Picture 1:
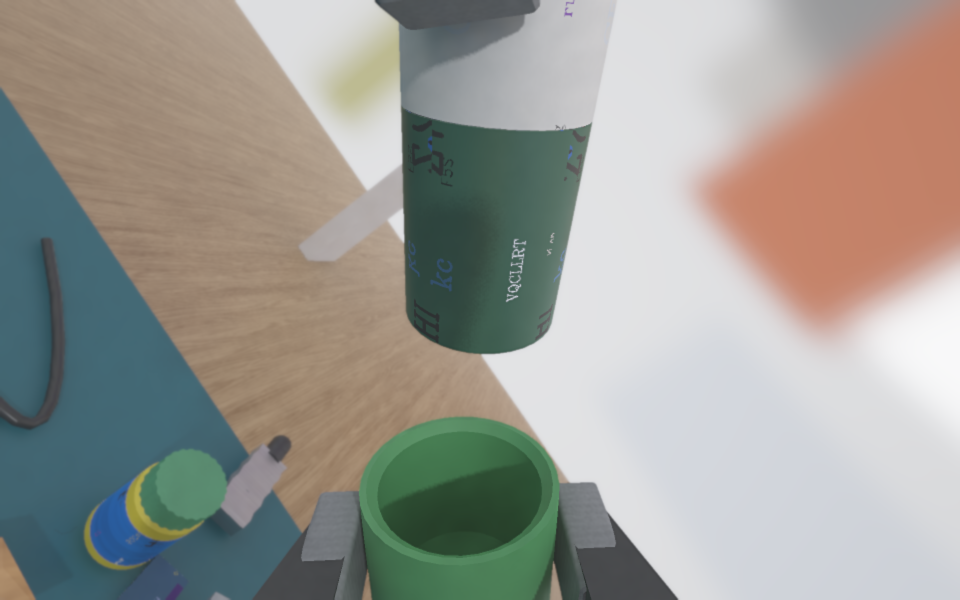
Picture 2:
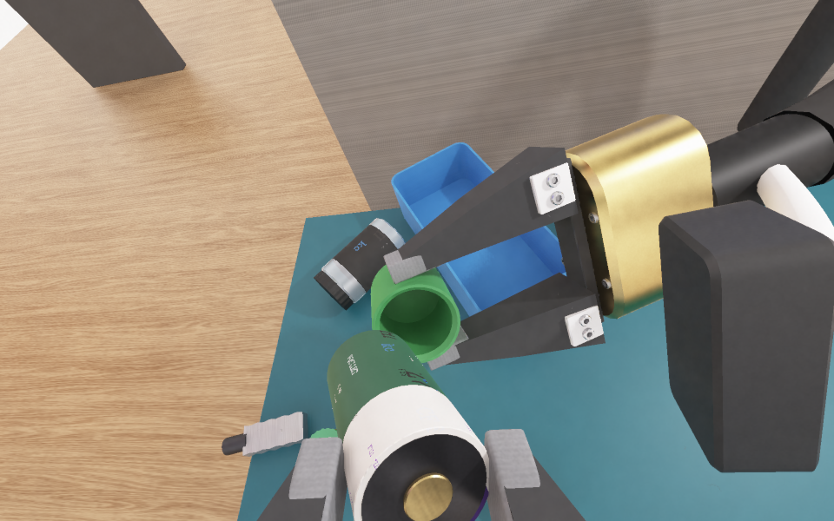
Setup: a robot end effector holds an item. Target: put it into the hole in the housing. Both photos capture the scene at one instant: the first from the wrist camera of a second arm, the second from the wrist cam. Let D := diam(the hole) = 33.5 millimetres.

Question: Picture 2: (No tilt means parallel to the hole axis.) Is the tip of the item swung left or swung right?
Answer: It's swung left.
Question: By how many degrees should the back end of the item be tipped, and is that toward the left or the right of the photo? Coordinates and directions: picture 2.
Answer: 12°, toward the left.
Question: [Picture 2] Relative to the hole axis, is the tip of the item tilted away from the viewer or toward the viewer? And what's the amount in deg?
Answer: away, 6°
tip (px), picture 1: [479, 308]
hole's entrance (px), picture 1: [460, 475]
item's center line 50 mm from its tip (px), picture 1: [501, 55]
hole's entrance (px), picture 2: [416, 325]
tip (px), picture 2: [371, 371]
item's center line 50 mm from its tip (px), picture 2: [412, 461]
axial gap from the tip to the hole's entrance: 29 mm
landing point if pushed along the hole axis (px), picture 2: [370, 333]
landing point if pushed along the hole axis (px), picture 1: [479, 415]
